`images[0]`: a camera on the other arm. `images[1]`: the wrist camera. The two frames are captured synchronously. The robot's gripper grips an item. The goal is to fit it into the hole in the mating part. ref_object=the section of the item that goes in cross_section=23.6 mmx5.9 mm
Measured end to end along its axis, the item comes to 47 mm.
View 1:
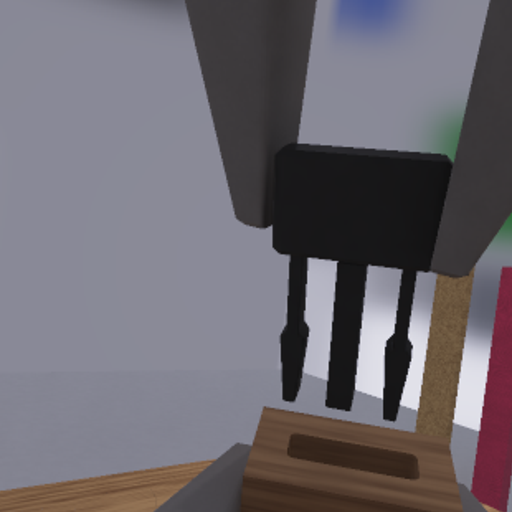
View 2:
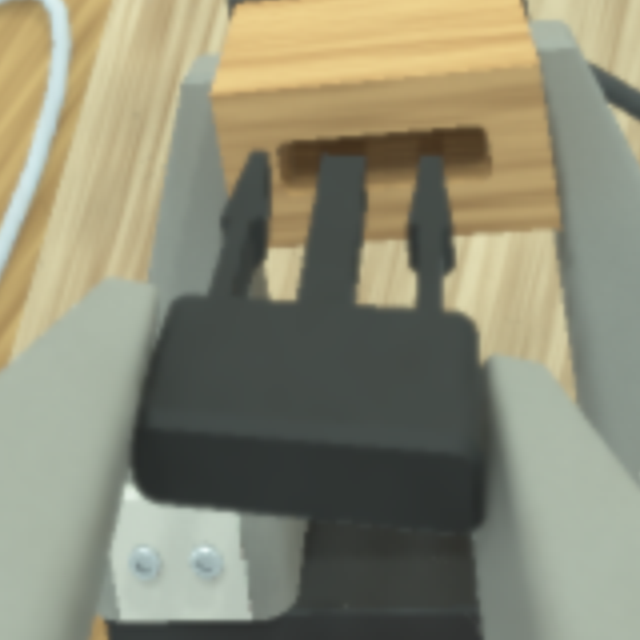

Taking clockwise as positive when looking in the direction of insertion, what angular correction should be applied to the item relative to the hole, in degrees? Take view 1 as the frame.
-6°
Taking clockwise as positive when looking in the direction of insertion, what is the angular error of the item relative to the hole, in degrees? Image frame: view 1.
6°
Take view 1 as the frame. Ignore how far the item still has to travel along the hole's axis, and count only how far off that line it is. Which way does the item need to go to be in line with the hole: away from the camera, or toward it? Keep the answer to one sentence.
It needs to go toward the camera.
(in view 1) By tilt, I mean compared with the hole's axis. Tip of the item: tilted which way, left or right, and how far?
3° to the right
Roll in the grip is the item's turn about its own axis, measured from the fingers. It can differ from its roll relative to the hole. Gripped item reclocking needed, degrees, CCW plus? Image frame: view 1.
-12°
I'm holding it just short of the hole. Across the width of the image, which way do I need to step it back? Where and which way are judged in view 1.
To the right.
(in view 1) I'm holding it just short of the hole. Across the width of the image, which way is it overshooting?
To the left.
